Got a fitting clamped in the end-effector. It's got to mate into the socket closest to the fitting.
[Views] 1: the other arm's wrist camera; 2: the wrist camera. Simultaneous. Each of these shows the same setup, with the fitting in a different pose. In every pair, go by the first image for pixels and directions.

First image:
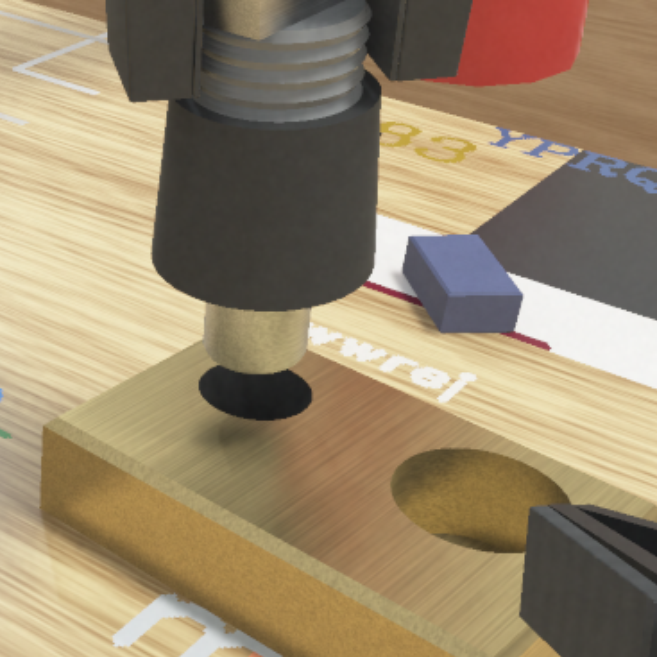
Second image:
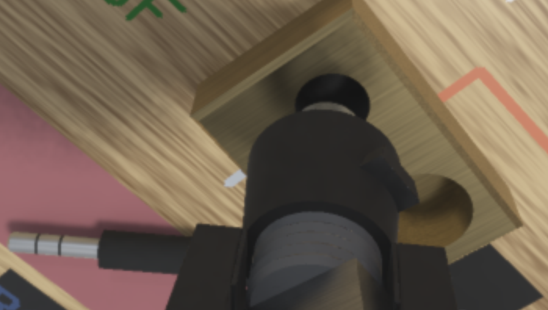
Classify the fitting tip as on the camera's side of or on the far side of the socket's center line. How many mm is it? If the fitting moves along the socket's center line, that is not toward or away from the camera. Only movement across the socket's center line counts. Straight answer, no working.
1.7 mm to the camera's side

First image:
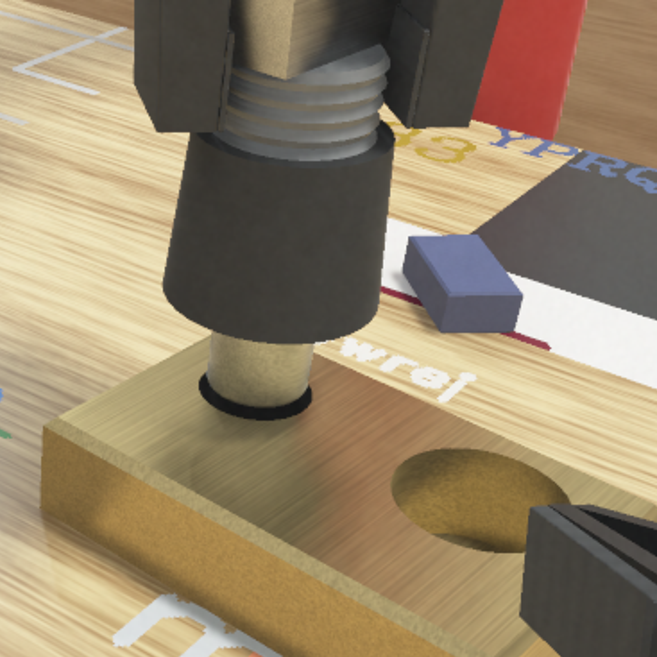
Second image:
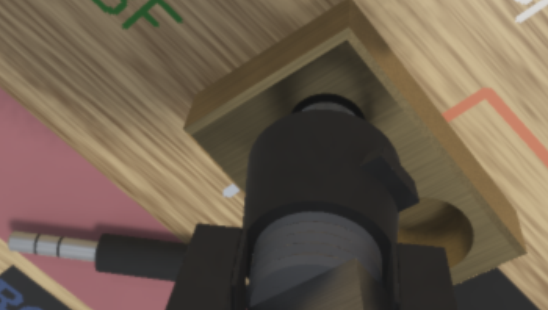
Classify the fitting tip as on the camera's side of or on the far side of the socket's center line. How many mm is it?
0.0 mm
